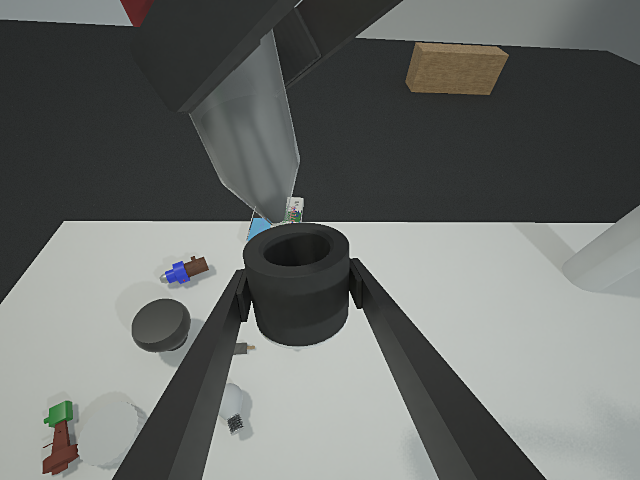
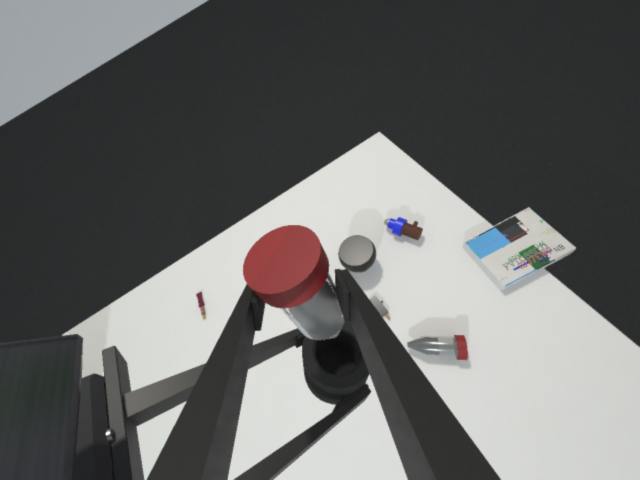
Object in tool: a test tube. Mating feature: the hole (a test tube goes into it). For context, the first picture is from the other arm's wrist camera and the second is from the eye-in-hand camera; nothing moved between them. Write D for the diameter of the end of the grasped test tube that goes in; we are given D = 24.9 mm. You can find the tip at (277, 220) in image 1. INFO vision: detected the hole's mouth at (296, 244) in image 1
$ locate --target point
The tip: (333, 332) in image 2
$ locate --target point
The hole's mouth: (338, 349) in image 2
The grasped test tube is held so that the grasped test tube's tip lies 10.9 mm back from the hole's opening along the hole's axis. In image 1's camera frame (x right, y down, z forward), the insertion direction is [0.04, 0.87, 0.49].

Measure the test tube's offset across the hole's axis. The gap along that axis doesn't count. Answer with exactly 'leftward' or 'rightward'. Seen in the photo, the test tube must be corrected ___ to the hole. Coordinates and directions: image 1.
rightward
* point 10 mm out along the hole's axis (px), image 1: (294, 221)

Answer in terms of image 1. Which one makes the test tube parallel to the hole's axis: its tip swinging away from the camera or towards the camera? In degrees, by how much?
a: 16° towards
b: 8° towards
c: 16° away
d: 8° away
a
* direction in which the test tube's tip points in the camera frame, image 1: [0.14, 0.68, 0.72]
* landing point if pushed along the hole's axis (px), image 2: (332, 340)
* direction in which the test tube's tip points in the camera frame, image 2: [0.30, 0.62, 0.72]
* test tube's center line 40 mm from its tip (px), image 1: (240, 107)
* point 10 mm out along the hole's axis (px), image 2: (339, 342)
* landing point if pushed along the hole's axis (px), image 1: (281, 245)

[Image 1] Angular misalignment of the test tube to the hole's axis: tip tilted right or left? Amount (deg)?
right, 8°

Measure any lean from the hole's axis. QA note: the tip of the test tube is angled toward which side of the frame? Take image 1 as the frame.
Right

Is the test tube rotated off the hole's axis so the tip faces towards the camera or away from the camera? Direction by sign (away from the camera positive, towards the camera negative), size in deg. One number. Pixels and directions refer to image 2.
5
